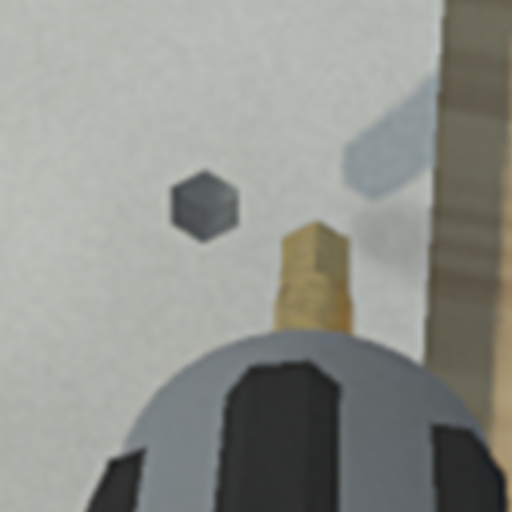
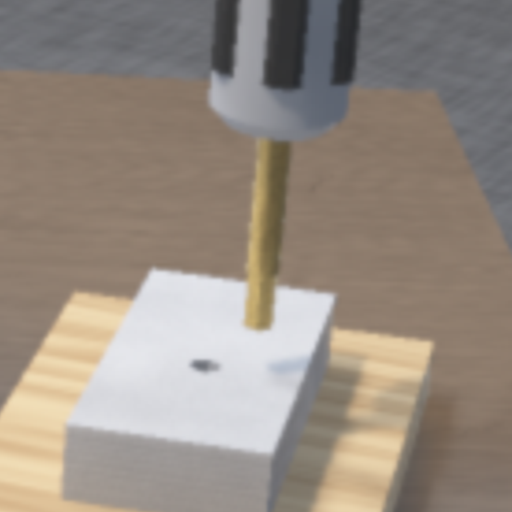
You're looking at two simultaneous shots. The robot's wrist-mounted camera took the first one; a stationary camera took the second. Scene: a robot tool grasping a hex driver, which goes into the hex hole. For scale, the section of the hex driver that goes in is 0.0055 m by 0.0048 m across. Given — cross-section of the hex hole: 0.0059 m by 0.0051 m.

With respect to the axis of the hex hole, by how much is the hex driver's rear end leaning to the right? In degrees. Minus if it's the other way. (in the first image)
0
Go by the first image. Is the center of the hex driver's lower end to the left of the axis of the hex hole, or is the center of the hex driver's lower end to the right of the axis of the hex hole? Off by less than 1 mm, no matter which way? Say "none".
right
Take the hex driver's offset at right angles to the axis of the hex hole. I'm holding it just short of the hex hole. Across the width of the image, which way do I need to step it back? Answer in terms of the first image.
To the left.
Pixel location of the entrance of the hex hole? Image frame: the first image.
(204, 206)
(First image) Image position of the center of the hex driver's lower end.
(315, 254)
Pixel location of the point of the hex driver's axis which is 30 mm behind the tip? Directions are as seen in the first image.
(308, 441)
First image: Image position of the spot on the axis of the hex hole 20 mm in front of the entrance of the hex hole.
(189, 316)
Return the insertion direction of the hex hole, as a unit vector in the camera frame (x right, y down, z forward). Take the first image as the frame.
[0.04, -0.23, 0.97]
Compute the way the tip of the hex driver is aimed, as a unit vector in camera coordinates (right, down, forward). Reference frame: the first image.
[0.04, -0.23, 0.97]
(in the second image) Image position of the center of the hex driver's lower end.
(258, 326)
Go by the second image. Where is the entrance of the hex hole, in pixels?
(205, 366)
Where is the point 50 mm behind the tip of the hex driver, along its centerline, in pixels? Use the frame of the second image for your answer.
(284, 44)
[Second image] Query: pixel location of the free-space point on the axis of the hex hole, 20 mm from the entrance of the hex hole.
(215, 256)
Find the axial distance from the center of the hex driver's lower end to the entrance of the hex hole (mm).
8 mm
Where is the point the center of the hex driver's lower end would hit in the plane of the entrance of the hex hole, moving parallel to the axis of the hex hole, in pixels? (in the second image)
(254, 372)
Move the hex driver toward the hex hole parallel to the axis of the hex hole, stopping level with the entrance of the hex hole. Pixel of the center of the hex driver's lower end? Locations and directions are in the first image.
(317, 209)
